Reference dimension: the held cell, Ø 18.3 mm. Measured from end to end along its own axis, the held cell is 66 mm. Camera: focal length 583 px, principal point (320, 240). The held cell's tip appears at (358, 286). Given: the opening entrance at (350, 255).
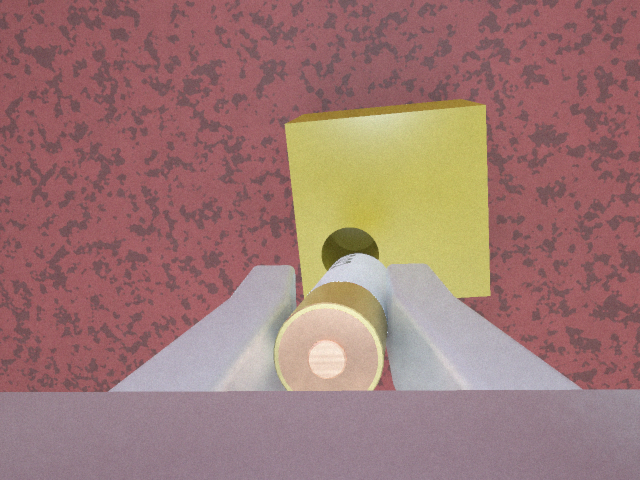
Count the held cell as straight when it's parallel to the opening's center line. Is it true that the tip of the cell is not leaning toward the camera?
Yes

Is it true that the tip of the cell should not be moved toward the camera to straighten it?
No

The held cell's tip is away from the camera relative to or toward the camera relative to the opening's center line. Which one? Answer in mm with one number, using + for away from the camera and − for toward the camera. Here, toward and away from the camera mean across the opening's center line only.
-2.8

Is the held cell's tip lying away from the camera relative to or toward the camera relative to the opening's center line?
toward

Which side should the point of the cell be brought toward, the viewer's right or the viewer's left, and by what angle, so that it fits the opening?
The viewer's left, 3.9°

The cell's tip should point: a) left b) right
a
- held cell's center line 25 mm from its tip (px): (350, 305)
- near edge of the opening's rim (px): (353, 227)
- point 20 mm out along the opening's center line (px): (347, 274)
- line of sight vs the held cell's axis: 11.3°
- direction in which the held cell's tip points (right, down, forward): [0.14, -0.10, 0.98]
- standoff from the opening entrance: 37.2 mm
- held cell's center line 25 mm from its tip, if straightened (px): (355, 323)
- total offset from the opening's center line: 4.5 mm
